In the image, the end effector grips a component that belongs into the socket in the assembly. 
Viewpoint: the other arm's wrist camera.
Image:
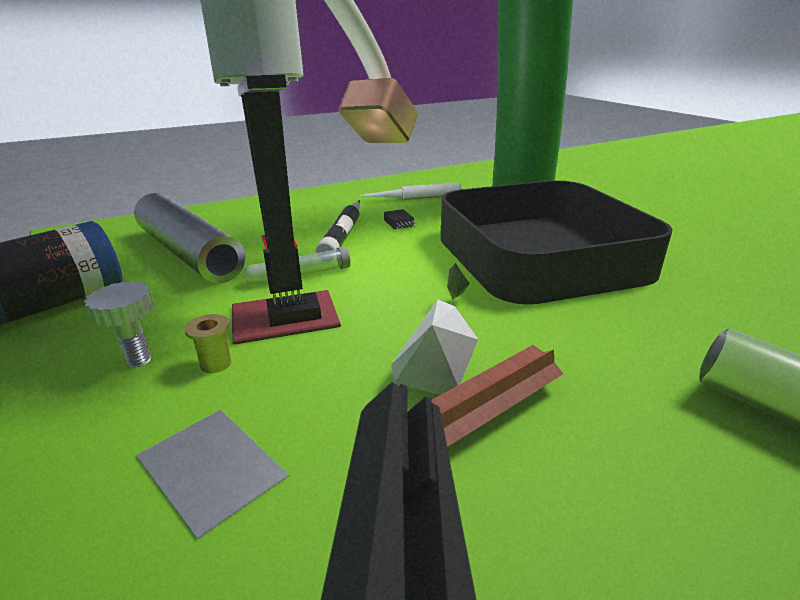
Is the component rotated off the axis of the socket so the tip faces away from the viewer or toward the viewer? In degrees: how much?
8° toward

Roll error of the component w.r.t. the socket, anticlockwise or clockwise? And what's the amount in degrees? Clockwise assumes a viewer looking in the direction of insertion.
3° anticlockwise
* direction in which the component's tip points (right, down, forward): [0.05, 0.93, 0.37]
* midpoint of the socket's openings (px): (292, 303)

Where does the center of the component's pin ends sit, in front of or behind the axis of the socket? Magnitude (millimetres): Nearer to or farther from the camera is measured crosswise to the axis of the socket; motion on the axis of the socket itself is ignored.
0.0 mm
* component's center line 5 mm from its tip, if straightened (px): (286, 293)
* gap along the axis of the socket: 2.0 mm
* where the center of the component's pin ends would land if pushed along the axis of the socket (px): (287, 303)
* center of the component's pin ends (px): (287, 300)
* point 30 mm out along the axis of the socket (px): (286, 256)

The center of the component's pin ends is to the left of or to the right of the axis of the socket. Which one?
left

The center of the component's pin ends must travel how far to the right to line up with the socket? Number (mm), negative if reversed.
+2.8
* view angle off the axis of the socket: 61°
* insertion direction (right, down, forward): [0.01, 0.87, 0.50]
